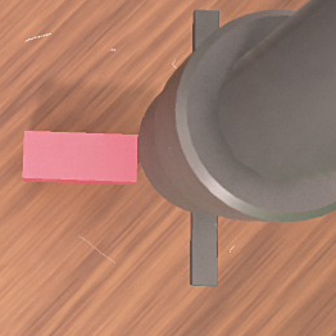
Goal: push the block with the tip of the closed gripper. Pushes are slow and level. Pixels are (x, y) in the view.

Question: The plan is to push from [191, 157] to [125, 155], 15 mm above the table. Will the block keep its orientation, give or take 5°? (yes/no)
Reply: yes
